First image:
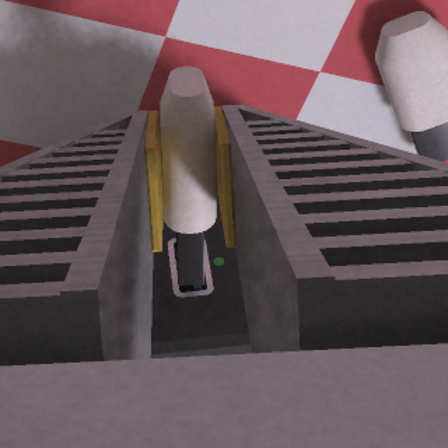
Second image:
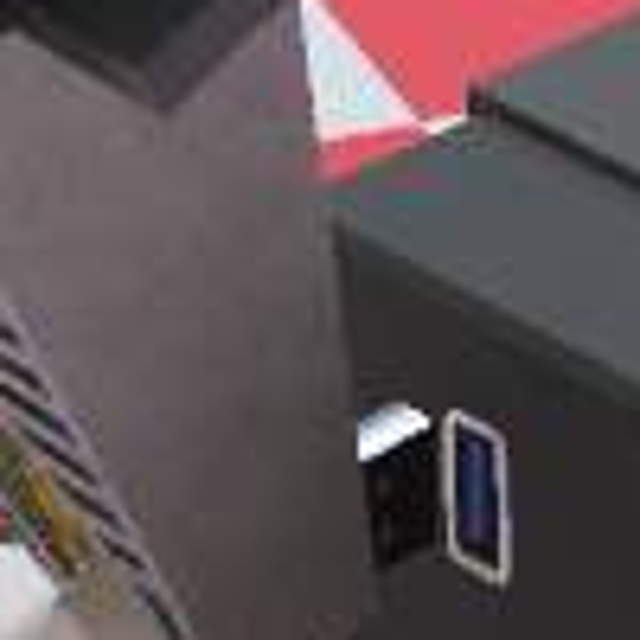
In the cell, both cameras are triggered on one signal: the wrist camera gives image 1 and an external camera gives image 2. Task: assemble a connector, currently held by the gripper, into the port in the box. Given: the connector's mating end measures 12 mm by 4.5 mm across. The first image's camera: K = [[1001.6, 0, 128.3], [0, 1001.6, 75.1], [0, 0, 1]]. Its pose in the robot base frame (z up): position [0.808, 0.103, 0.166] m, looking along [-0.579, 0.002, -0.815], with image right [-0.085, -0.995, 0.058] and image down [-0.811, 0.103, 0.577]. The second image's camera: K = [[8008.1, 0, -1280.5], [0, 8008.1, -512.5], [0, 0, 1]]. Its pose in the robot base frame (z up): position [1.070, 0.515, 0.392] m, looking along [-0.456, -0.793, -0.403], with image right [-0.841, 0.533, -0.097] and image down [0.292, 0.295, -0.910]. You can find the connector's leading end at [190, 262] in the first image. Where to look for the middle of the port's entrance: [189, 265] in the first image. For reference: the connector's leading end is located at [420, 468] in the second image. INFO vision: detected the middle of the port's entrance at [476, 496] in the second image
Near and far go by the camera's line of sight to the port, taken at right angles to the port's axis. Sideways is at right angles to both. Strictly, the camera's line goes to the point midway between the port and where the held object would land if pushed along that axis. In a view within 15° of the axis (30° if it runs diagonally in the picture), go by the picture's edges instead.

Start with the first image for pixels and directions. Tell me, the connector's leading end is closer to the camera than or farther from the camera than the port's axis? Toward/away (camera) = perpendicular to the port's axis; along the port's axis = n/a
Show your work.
The first image: leading end at [190, 262], port at [189, 265]
The second image: leading end at [420, 468], port at [476, 496]
Let g be the gap along the axis, d the offset away from the first image's camera, and s the offset to the right in the first image
s ≈ 0.1 mm
In the first image it looks 0.5 mm out along the axis: 0.69 g + 0.72 d = 0.5
In the second image it looks -3.9 mm across the axis (down is positive): 0.73 d - 0.69 s = -3.9
Solving: g = 6.2 mm, d = -5.2 mm
Answer: Closer
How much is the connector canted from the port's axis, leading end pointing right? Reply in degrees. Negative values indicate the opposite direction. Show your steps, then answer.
Leading end at [190, 262]
30 mm back along its center line: [187, 115]
If it were straight, that would be at [180, 127]
The difference has a component of 7.9 px right
At about 6.38 px/mm, that's 7.9 / 6.38 = 1.2 mm
Its rear end leans asin(1.2 / 30) = 2° that way, so its leading end points left
Answer: -2
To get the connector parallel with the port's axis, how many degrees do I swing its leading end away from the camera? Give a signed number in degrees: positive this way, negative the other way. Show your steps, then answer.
Leading end at [190, 262]
30 mm back along its center line: [187, 115]
If it were straight, that would be at [180, 127]
The difference has a component of 12.4 px farther from the camera
At about 3.95 px/mm, that's 12.4 / 3.95 = 3.1 mm
Its rear end leans asin(3.1 / 30) = 6° that way, so its leading end points closer to the camera
Answer: +6
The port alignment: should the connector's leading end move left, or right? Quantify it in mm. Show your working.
Leading end at [190, 262], port at [189, 265]
Gap along the axis ≈ 6.3 mm
Pushed straight in, it lands at [191, 287]
Its miss has a component of 0.3 px right
Scale that way ≈ 5.6 px/mm
Offset = 0.3 / 5.6 = 0.1 mm
Answer: 0.1 mm left
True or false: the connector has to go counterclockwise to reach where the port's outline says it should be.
True.
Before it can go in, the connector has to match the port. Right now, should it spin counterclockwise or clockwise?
counterclockwise
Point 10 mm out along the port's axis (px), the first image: [187, 225]
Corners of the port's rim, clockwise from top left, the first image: [173, 242], [199, 240], [207, 290], [179, 293]
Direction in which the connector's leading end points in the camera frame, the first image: [0.04, 0.87, 0.49]
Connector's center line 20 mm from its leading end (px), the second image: [228, 572]
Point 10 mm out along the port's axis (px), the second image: [385, 539]
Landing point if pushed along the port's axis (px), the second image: [478, 441]
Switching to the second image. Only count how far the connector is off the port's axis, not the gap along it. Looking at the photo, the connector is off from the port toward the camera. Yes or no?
Yes
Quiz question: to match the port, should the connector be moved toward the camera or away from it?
Away from it
